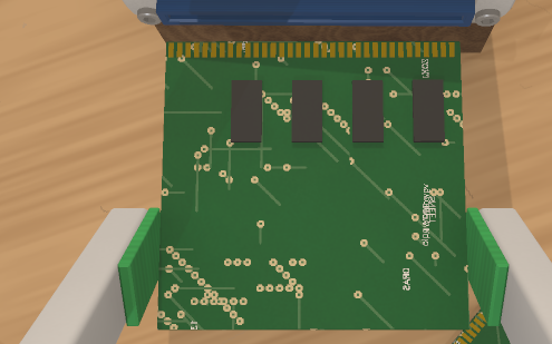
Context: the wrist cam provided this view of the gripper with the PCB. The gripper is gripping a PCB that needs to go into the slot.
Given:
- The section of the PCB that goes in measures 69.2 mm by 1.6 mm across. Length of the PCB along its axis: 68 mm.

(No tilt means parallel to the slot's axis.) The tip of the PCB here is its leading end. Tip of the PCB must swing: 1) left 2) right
2
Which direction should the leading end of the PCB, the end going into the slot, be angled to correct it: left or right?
right
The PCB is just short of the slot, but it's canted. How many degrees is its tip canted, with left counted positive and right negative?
+2°
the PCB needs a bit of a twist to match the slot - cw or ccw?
ccw
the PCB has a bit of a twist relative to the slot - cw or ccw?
cw
